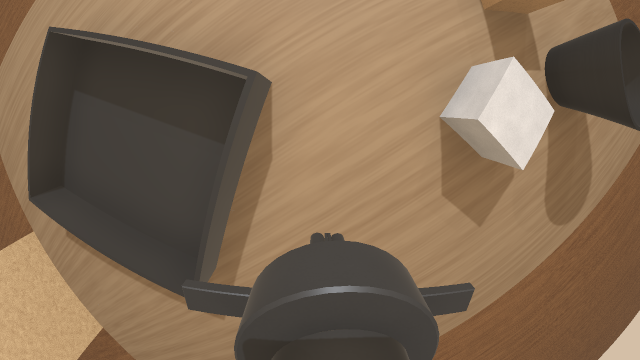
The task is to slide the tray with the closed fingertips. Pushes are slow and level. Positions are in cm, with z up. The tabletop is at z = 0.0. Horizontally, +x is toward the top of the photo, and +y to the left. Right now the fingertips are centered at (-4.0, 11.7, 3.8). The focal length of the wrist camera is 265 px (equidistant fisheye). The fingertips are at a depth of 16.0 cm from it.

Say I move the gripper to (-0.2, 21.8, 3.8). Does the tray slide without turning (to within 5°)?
Yes.
